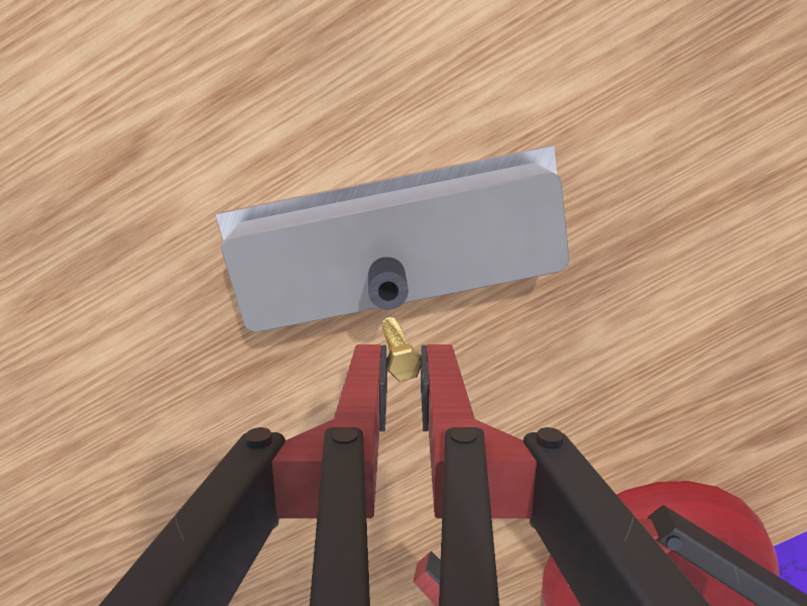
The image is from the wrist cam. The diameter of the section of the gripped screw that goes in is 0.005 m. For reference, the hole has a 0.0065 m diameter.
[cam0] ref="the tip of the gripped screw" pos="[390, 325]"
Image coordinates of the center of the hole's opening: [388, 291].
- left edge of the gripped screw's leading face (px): [381, 326]
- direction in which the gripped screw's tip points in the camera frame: [-0.15, -0.35, 0.92]
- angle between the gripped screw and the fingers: 9 degrees
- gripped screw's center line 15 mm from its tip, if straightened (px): [392, 348]
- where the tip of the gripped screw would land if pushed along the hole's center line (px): [387, 291]
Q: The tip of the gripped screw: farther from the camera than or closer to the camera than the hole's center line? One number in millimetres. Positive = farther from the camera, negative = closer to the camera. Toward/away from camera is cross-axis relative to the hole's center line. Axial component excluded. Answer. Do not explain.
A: 0
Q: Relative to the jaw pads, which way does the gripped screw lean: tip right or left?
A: left
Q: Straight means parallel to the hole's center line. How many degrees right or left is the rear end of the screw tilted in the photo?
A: 6° right.
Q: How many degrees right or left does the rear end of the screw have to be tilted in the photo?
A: 6° left.
